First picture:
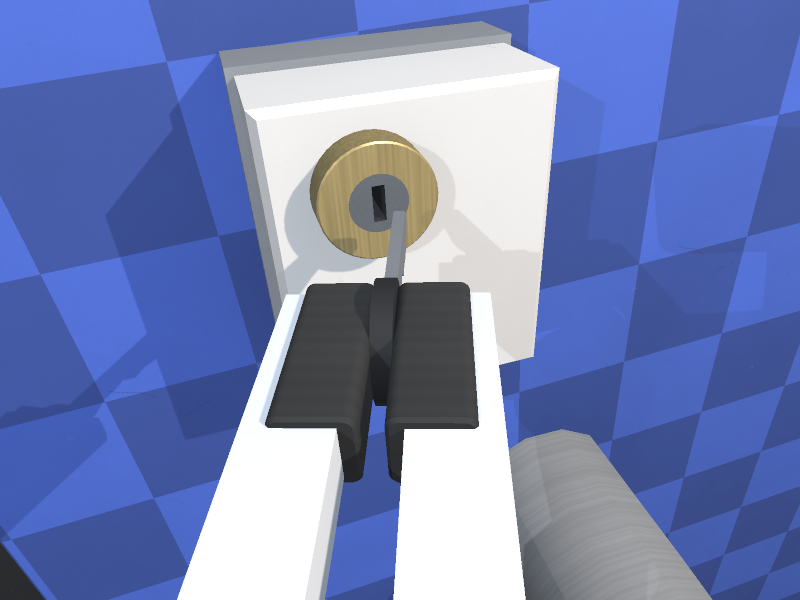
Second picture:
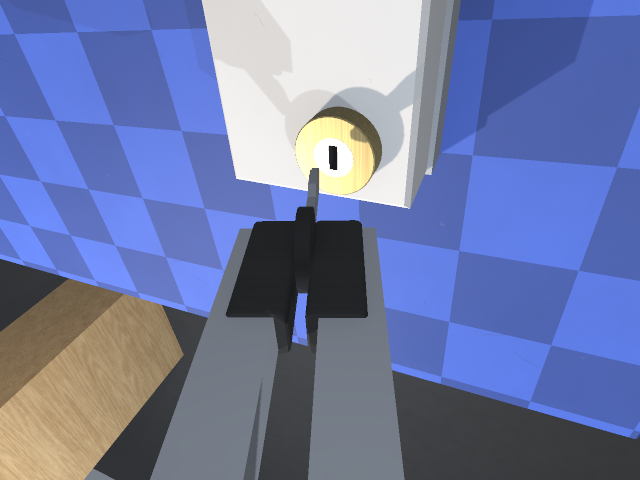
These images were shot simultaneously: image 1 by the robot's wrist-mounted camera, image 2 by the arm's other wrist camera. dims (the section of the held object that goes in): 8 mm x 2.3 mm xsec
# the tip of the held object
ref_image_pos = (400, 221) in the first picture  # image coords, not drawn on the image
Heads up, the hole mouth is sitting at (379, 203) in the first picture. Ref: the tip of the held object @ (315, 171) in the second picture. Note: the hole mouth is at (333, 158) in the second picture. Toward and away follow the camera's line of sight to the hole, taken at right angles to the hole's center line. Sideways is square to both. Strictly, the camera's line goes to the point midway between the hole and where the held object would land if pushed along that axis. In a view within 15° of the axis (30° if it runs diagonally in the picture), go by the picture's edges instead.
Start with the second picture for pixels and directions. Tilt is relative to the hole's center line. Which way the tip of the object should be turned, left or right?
It should be turned to the right.

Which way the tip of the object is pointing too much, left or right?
It points too much to the left.

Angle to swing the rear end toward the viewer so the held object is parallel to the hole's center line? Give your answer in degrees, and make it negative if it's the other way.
-13

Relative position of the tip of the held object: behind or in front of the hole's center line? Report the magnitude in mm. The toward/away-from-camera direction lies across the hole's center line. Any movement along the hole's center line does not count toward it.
1 mm behind

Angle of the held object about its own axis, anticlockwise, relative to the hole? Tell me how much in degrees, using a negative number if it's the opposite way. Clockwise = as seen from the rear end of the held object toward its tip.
0

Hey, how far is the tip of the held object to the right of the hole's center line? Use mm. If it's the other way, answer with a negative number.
-2

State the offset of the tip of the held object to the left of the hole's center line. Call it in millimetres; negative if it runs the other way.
2
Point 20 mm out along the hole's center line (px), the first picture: (405, 244)
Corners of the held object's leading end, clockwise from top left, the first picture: (395, 216), (406, 216), (406, 226), (395, 226)
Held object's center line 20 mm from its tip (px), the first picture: (395, 273)
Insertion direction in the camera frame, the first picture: [-0.29, -0.53, 0.80]
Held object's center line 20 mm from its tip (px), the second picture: (311, 205)
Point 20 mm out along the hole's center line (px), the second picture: (308, 187)
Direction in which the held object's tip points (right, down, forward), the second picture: [0.05, -0.58, 0.81]
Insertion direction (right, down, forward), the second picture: [0.39, -0.57, 0.73]
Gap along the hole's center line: 10 mm
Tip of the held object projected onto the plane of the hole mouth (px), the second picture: (327, 157)
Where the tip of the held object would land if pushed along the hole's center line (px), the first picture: (387, 202)

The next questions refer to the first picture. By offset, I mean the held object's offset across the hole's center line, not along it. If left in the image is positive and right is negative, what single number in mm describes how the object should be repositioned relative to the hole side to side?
+2 mm

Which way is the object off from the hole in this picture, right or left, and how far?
Right, 2 mm
